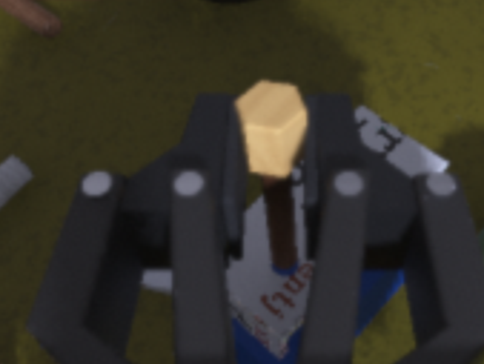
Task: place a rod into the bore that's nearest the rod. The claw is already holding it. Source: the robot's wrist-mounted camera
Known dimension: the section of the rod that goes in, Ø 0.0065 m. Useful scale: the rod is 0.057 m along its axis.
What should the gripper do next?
It's lined up and straight, so guide it straight in.

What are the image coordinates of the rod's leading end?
[284, 257]

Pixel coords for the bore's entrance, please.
[285, 263]

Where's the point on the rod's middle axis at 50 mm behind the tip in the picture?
[272, 128]

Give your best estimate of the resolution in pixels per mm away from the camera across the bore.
3.8

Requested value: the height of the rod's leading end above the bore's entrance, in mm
3 mm

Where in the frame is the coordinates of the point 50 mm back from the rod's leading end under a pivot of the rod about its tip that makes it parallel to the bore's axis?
[279, 132]

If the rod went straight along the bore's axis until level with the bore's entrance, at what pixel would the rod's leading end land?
[284, 263]

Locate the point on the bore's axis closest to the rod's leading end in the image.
[285, 257]

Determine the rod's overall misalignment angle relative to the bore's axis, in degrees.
1.8°

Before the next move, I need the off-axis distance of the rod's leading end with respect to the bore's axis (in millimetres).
0 mm
